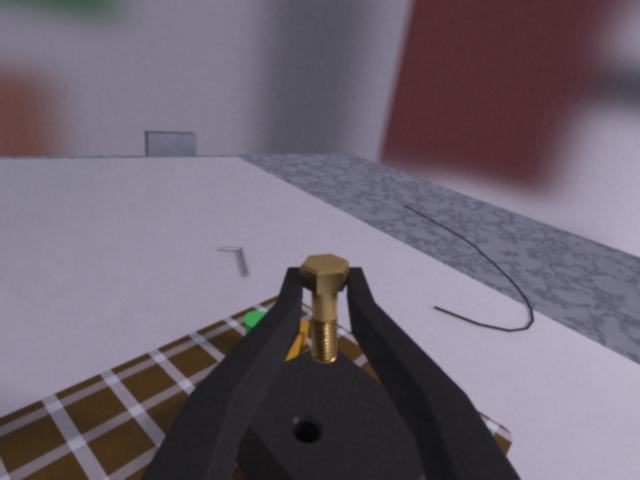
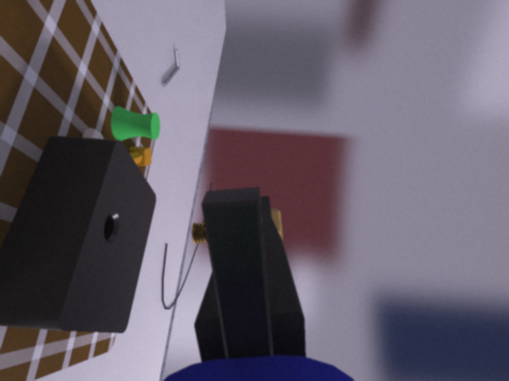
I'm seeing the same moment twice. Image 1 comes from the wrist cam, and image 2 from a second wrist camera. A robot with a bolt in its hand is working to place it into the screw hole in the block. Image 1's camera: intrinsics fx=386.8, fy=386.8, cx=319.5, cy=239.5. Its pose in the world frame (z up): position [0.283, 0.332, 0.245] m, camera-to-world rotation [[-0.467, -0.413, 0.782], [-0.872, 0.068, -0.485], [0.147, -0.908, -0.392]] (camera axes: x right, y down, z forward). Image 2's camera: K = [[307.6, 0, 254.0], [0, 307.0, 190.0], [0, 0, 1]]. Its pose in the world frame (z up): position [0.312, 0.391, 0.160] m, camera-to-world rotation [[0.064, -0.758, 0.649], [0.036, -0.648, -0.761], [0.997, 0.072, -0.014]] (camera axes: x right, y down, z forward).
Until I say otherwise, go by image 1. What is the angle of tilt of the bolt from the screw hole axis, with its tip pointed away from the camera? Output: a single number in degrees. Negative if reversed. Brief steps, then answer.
If it were straight, the bolt would be seen about 51° from end-on
It's seen about 52° from end-on
Its back end leans 52 - 51 = 1° away from the camera, so its tip points toward the camera
Final answer: -1
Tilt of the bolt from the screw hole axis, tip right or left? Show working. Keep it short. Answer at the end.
Tip at [324, 355]
30 mm back along its center line: [324, 299]
If it were straight, that would be at [334, 301]
The difference has a component of 10.4 px left
At about 2.29 px/mm, that's 10.4 / 2.29 = 4.5 mm
Its back end leans asin(4.5 / 30) = 9° that way, so its tip points right
Final answer: right
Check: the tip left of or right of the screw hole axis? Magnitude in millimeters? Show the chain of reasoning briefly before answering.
Tip at [324, 355], screw hole at [306, 428]
Gap along the axis ≈ 43.2 mm
Pushed straight in, it lands at [311, 422]
Its miss has a component of 3.6 px right
Scale that way ≈ 1.99 px/mm
Offset = 3.6 / 1.99 = 1.8 mm
Final answer: right, 1.8 mm
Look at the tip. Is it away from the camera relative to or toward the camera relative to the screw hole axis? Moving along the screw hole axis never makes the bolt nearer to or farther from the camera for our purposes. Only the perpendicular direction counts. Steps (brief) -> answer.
Image 1: tip at [324, 355], screw hole at [306, 428]
Image 2: tip at [193, 233], screw hole at [111, 227]
Let g be the gap along the axis, d the offset away from image 1's camera, and s the offset to the right in image 1
s ≈ 1.8 mm
In image 1 it looks 31.6 mm out along the axis: 0.66 g + 0.75 d = 31.6
In image 2 it looks 41.1 mm out along the axis: 0.91 g + 0.39 d + 0.16 s = 41.1
Solving: g = 43.0 mm, d = 4.3 mm
Final answer: away
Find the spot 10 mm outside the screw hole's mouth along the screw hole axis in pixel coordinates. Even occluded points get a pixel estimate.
[309, 414]
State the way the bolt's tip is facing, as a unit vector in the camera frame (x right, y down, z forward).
[0.00, 0.93, 0.36]
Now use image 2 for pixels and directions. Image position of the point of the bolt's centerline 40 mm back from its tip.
[266, 227]
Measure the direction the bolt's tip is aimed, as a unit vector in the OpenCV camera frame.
[-1.00, 0.08, 0.03]
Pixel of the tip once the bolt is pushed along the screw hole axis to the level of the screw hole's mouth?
[115, 227]
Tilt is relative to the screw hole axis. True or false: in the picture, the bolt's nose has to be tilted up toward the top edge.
True
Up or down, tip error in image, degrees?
Down 8°
